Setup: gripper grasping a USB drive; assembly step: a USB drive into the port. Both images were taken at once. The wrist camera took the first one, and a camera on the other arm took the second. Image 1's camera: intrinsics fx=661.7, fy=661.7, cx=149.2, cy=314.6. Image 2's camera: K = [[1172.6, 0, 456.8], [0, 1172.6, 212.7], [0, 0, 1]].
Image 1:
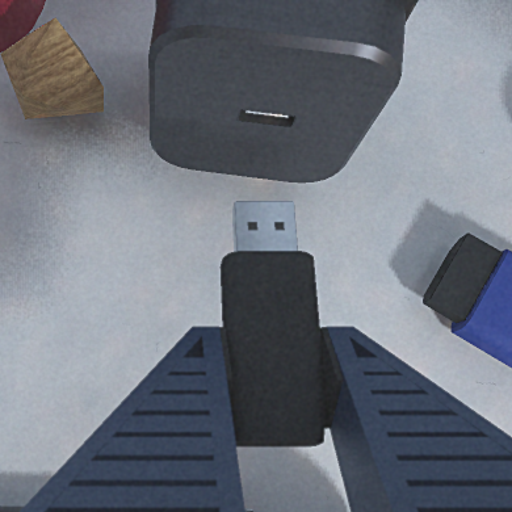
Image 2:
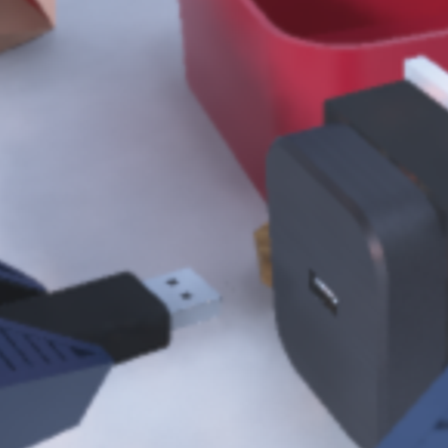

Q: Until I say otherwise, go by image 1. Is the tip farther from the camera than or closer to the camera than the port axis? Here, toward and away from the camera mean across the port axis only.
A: Closer

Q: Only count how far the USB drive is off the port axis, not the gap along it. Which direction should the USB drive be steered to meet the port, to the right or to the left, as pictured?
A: It should be steered to the left.

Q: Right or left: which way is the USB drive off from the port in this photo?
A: It's off to the right.

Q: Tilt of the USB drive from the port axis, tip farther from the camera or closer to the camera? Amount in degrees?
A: Farther, 6.5 deg

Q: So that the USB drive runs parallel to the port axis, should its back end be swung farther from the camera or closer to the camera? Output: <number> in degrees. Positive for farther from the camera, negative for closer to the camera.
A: 6.5

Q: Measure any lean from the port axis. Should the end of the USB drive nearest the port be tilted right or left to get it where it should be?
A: right

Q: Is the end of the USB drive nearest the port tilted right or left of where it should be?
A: left

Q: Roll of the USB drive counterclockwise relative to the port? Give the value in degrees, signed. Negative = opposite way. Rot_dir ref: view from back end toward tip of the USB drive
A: 0.0
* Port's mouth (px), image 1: [266, 118]
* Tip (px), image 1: [262, 206]
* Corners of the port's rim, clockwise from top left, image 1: [240, 109], [295, 116], [291, 127], [238, 120]
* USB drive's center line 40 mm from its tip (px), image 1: [274, 400]
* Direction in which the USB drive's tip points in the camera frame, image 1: [0.00, -0.94, 0.33]
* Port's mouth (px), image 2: [323, 294]
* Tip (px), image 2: [205, 290]
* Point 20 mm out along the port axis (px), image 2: [233, 324]
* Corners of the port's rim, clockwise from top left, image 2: [309, 269], [337, 300], [337, 318], [309, 288]
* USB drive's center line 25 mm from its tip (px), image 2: [82, 328]
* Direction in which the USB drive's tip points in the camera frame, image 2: [0.74, -0.23, 0.63]
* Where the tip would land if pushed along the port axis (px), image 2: [322, 252]
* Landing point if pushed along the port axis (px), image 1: [275, 94]
